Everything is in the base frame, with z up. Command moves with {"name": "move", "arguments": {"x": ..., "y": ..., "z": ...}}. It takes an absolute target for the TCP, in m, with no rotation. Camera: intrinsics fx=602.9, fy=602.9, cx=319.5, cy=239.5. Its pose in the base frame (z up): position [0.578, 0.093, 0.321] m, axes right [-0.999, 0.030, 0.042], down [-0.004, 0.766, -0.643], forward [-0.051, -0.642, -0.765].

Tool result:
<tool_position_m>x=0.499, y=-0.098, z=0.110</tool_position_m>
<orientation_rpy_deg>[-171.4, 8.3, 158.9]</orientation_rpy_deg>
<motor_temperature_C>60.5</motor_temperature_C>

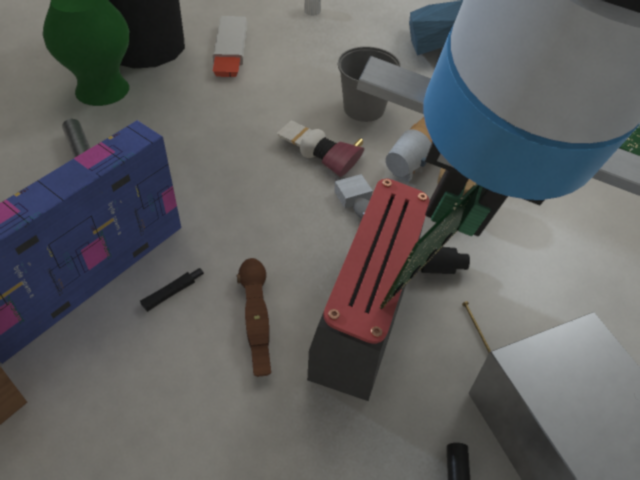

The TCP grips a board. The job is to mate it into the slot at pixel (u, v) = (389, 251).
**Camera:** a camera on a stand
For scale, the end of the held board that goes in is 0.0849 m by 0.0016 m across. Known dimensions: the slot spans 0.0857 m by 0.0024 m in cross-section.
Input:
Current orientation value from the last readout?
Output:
[-171.4, 8.3, 158.9]
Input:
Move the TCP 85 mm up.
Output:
{"name": "move", "arguments": {"x": 0.499, "y": -0.098, "z": 0.195}}
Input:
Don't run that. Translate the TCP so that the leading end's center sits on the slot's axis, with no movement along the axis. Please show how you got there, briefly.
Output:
Now at x=0.499, y=-0.098, z=0.110
Move by x=0.020, y=-0.006, z=0.003
x: 0.499 + 0.020 = 0.519
y: -0.098 - 0.006 = -0.104
z: 0.110 + 0.003 = 0.113
Answer: {"name": "move", "arguments": {"x": 0.519, "y": -0.104, "z": 0.113}}
